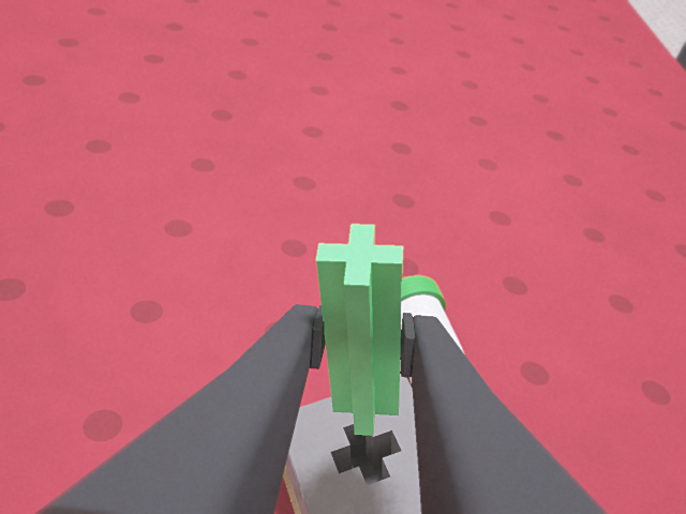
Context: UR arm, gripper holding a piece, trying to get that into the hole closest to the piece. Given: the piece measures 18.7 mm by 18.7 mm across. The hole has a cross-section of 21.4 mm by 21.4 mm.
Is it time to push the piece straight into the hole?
No. Twist the piece 26° anticlockwise, as seen from its back end. Then slide it straight in.
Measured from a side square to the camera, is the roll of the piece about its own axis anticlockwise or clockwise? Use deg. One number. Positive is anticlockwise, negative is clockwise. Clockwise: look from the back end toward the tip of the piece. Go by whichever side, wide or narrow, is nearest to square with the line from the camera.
-6
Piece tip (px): (366, 405)
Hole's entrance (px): (366, 451)
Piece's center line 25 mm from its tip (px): (364, 353)
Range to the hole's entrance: 21.8 cm
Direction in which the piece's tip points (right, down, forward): [0.05, 0.70, 0.71]
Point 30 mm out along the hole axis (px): (365, 400)
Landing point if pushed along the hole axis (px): (367, 453)
